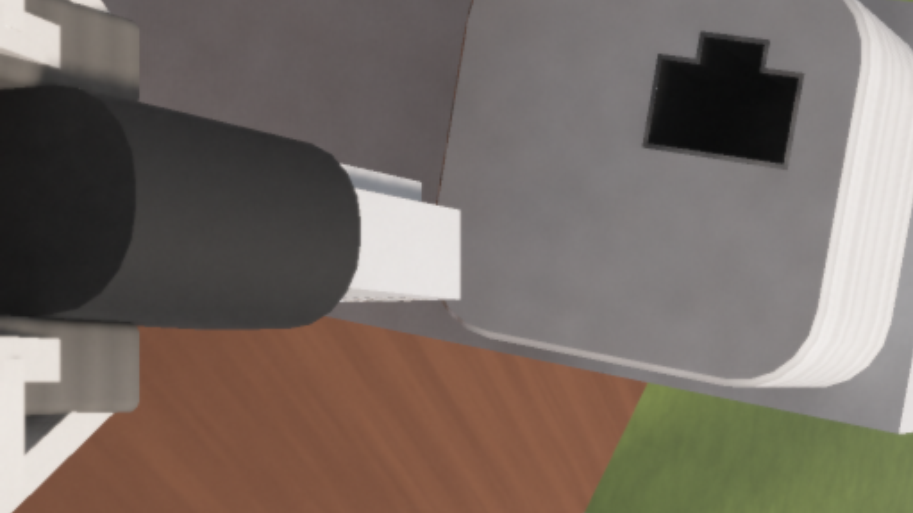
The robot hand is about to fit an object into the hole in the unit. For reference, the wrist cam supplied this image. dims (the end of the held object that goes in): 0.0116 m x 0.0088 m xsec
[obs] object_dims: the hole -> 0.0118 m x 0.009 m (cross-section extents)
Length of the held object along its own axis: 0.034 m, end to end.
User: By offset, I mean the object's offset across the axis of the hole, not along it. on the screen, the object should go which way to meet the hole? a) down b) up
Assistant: b
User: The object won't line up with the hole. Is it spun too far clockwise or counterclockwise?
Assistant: It's spun 11° too far counterclockwise.
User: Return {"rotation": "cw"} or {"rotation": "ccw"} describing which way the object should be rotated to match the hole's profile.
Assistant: {"rotation": "cw"}
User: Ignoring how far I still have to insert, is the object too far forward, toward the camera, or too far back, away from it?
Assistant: It's too far back.
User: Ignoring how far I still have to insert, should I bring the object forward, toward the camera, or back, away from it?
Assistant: I should bring it forward.
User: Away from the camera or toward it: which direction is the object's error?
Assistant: Away from the camera.
